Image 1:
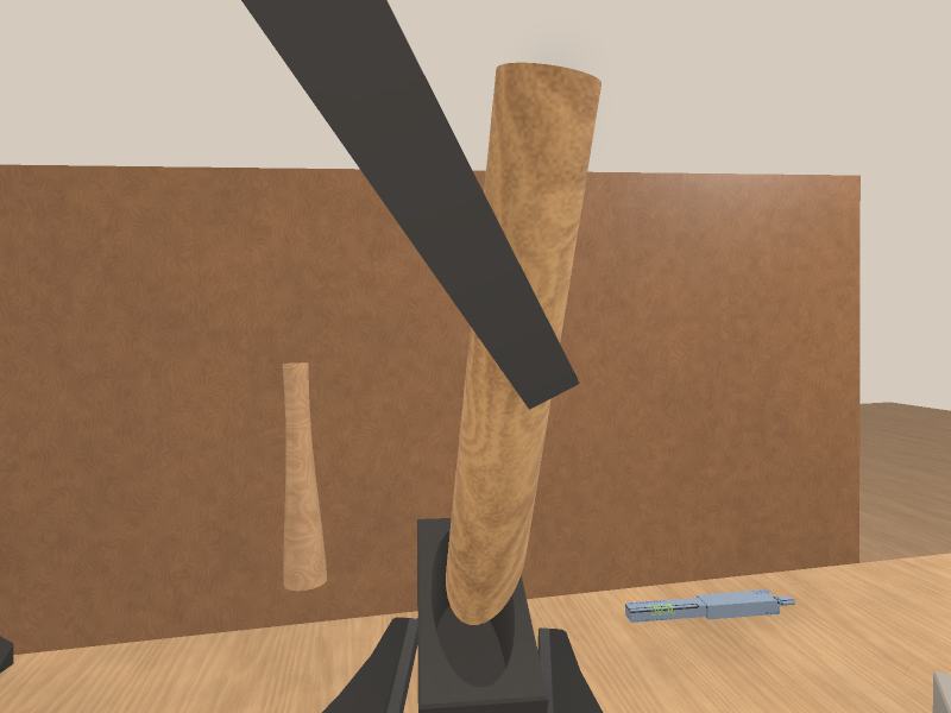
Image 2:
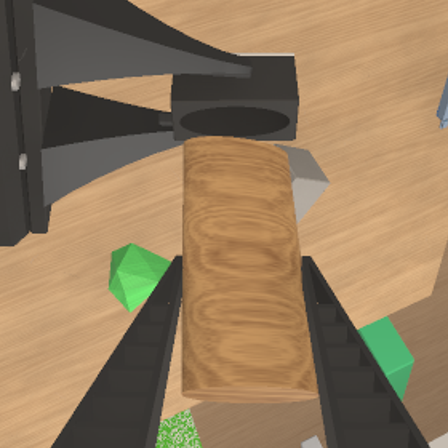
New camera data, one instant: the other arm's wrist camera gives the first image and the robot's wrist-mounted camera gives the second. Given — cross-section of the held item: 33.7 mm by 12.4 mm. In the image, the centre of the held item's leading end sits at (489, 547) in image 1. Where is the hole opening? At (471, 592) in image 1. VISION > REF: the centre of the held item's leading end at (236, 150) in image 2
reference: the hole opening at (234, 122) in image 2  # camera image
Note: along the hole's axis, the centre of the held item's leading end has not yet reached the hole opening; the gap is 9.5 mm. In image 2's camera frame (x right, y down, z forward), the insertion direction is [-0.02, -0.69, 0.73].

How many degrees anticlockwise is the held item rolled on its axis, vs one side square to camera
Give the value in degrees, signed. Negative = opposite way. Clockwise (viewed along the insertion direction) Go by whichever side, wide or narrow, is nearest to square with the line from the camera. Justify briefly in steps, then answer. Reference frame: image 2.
Across its leading end, its midline runs from (185, 143) to (285, 156)
Square to the camera, that would run from (183, 153) to (288, 146)
So it's rolled about 19° clockwise
So: -19
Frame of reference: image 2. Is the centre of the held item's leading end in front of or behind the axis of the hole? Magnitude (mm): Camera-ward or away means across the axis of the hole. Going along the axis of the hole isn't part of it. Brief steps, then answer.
Image 2: leading end at (236, 150), hole at (234, 122)
Image 1: leading end at (489, 547), hole at (471, 592)
Let g be the gap along the axis, d the offset away from image 2's camera, and s the offset to the right in image 2
s ≈ 0.5 mm
In image 2 it looks 8.7 mm out along the axis: 0.72 g + 0.69 d = 8.7
In image 1 it looks 2.6 mm across the axis (right is positive): 0.99 d - 0.11 s = 2.6
Solving: g = 9.5 mm, d = 2.7 mm
So: 2.7 mm behind
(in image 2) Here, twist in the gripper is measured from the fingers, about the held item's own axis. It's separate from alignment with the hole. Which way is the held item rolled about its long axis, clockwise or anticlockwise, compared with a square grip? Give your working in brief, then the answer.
Across its leading end, its midline runs from (185, 143) to (285, 156)
Square in the fingers, that would run from (183, 152) to (288, 147)
So it's rolled about 17° clockwise
So: Clockwise
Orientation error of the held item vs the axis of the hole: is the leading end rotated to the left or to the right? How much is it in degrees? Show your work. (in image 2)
Leading end at (236, 150)
50 mm back along its center line: (246, 307)
If it were straight, that would be at (237, 301)
The difference has a component of 9.0 px to the right
At about 3.94 px/mm, that's 9.0 / 3.94 = 2.3 mm
Its back end leans asin(2.3 / 50) = 3° that way, so its leading end points to the left
So: 3° left
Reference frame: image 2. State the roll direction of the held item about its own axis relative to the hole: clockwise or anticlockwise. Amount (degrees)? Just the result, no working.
16° clockwise
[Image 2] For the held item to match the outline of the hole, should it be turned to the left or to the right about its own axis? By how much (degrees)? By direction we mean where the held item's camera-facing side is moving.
16° left
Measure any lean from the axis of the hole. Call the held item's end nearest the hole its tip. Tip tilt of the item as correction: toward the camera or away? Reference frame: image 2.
As correction, the tip should be tilted 4° away from the camera.
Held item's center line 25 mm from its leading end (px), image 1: (506, 413)
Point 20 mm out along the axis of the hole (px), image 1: (474, 499)
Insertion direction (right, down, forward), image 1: [-0.03, 0.91, 0.42]
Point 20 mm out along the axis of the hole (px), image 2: (235, 171)
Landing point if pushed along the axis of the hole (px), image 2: (236, 127)
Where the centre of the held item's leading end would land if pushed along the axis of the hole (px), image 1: (487, 590)
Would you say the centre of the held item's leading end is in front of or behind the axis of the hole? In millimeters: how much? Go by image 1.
0.8 mm behind
